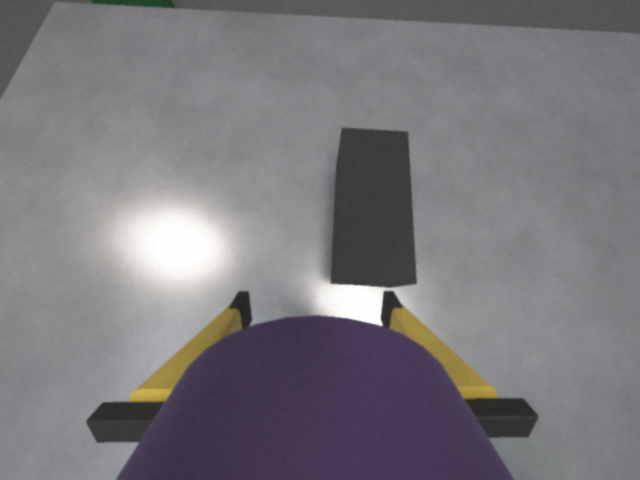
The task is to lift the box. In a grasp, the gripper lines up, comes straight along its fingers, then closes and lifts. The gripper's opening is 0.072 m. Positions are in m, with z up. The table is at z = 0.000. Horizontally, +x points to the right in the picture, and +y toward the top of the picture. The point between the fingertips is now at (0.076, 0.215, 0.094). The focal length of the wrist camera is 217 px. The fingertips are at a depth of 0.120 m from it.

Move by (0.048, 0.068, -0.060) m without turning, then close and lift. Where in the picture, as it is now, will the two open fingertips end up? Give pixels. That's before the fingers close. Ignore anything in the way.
(329, 224) and (408, 225)

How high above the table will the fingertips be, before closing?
0.035 m

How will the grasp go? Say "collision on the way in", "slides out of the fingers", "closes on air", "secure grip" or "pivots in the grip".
secure grip

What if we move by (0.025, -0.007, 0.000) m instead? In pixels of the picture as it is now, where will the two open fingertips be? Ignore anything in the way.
(296, 318) and (428, 317)

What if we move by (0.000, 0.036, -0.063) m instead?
(275, 260) and (357, 260)
